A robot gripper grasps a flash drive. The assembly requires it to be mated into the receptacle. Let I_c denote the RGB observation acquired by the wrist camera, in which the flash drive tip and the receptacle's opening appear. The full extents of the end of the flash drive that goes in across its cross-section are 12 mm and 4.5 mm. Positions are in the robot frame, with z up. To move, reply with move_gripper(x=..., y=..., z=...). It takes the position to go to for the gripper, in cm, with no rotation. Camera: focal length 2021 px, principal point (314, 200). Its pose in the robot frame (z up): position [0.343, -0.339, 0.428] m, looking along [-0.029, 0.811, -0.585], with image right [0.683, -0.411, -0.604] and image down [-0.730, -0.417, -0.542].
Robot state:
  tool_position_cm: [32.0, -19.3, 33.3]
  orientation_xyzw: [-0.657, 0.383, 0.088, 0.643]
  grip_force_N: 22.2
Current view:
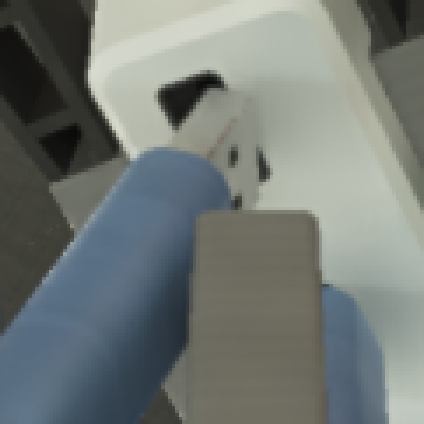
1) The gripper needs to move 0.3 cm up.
move_gripper(x=32.0, y=-19.3, z=33.6)
